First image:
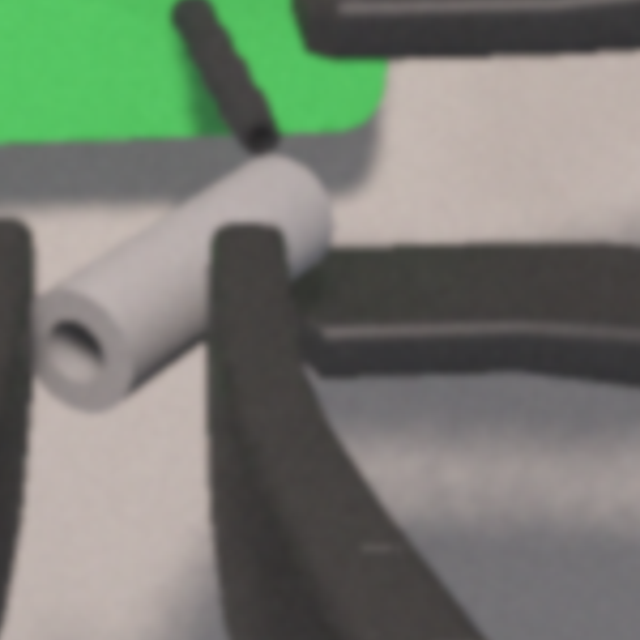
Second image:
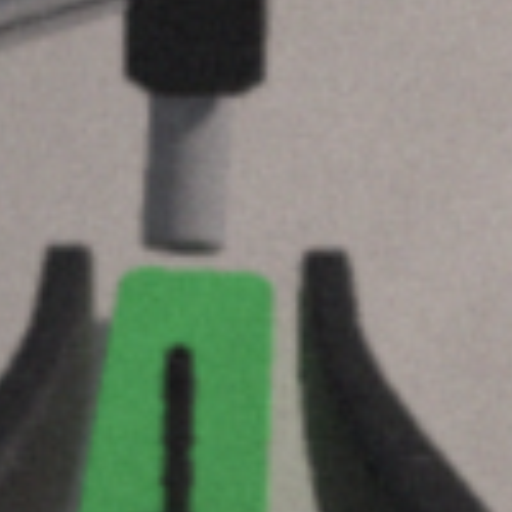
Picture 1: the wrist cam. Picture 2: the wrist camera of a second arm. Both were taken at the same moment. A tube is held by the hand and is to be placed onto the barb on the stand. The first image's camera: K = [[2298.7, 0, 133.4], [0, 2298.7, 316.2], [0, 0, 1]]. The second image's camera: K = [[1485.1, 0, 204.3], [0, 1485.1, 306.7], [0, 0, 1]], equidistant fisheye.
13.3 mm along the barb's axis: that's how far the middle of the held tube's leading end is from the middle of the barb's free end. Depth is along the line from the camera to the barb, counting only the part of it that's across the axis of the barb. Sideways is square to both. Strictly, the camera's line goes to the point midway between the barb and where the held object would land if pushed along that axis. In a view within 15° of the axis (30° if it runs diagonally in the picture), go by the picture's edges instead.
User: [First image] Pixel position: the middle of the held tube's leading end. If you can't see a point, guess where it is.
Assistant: (283, 211)
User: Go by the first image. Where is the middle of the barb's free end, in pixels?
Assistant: (261, 138)
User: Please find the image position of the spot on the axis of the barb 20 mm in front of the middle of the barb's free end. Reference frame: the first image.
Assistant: (323, 250)
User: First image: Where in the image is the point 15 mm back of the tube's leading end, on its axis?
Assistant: (178, 282)
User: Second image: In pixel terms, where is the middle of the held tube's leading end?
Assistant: (181, 248)
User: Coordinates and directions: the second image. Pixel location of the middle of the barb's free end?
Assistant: (179, 352)
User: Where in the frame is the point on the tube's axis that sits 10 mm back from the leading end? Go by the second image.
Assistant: (187, 159)
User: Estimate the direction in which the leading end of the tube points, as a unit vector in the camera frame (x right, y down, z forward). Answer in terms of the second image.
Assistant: [-0.06, 0.99, -0.14]
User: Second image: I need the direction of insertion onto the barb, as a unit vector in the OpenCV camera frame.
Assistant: [-0.02, 0.80, 0.60]
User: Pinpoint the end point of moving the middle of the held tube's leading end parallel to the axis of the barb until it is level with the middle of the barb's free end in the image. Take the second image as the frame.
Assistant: (180, 345)
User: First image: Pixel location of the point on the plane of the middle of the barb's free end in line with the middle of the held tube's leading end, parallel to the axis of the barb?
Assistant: (244, 139)
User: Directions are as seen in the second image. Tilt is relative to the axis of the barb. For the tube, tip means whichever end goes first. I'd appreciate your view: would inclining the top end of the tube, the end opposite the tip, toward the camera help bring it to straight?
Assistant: Yes
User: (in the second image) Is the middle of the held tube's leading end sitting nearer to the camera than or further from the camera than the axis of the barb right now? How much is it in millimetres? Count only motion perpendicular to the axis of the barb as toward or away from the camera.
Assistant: further, 1.4 mm
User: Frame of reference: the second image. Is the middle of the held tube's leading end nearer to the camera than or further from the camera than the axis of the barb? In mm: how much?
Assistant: further, 1.4 mm
